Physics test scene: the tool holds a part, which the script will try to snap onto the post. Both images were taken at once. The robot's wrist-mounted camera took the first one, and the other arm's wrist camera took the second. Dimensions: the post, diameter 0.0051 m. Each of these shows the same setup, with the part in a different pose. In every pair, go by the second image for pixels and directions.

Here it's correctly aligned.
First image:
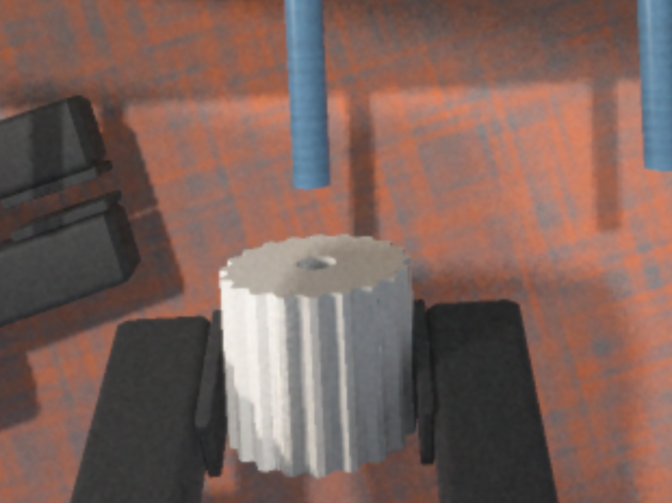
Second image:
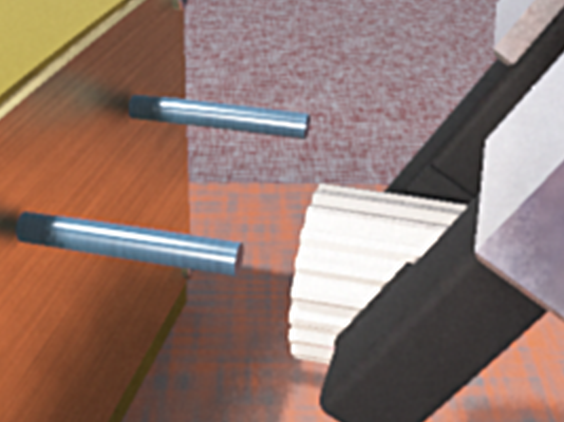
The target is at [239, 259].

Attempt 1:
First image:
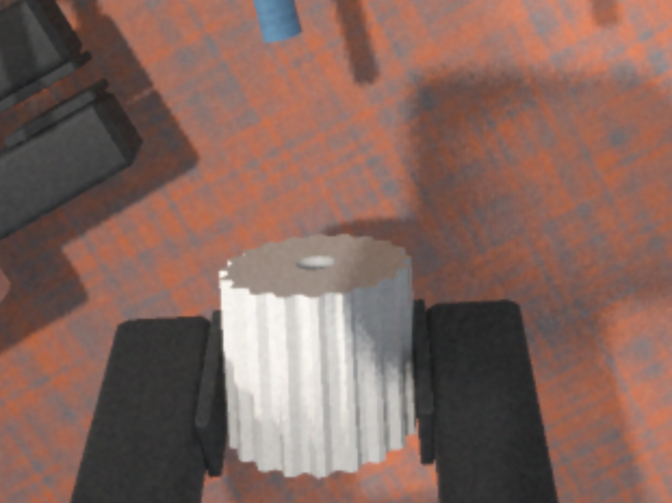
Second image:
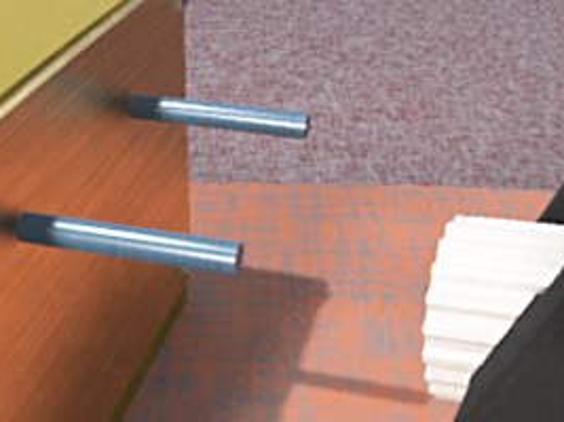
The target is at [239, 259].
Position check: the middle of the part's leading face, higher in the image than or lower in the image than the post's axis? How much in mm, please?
2 mm lower
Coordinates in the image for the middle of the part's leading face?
[450, 306]
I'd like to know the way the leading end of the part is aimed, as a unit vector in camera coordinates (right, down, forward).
[-0.90, -0.13, 0.41]

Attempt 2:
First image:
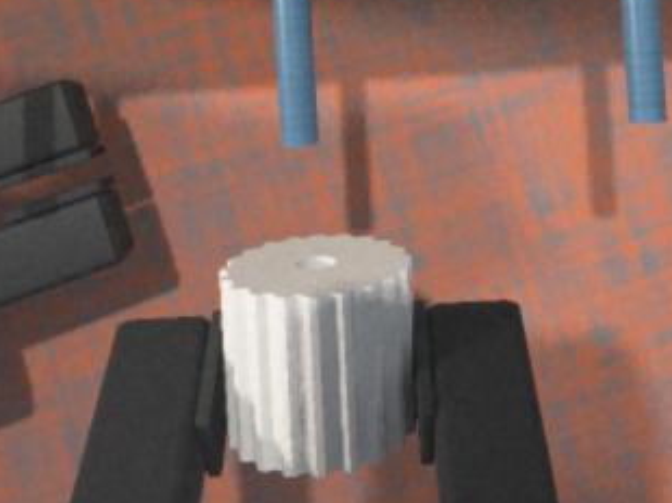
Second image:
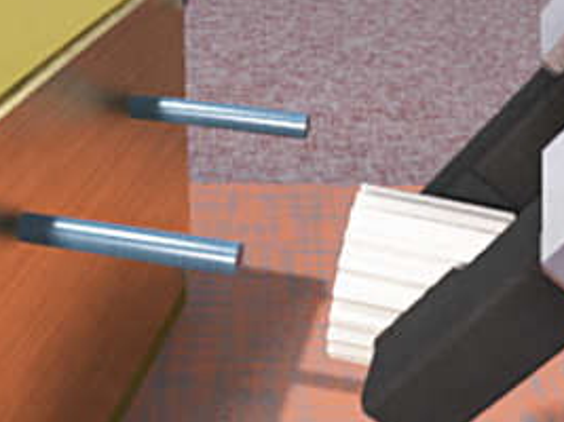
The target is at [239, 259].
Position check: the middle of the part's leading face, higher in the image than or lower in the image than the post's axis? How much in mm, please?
1 mm higher
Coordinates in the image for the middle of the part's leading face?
[347, 269]
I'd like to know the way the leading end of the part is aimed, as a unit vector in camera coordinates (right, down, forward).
[-0.97, -0.20, 0.15]

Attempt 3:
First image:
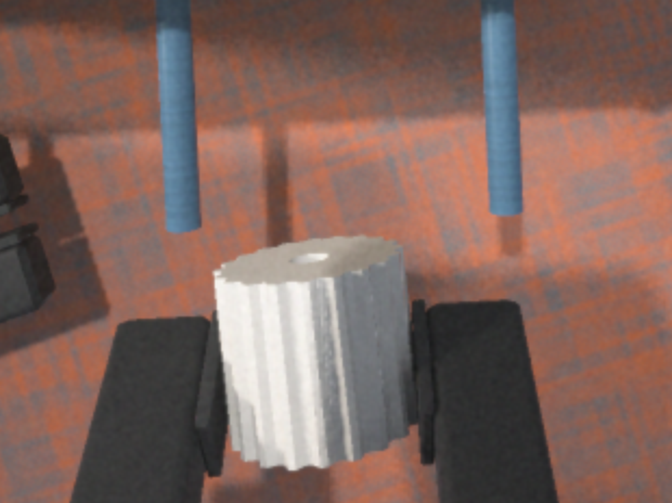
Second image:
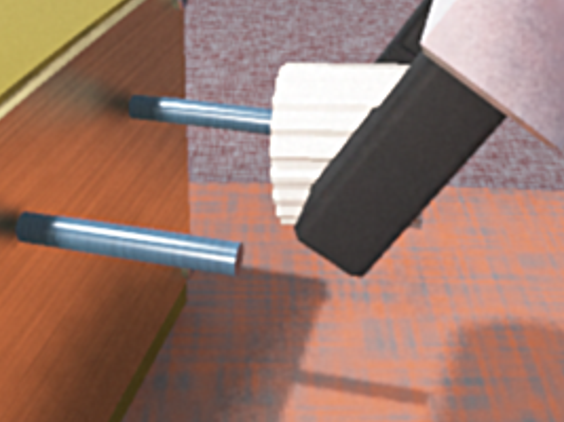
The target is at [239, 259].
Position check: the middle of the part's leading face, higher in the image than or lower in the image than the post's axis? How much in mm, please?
18 mm higher
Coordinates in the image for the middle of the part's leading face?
[285, 144]
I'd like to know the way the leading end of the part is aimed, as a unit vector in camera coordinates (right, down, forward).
[-0.99, -0.05, 0.16]
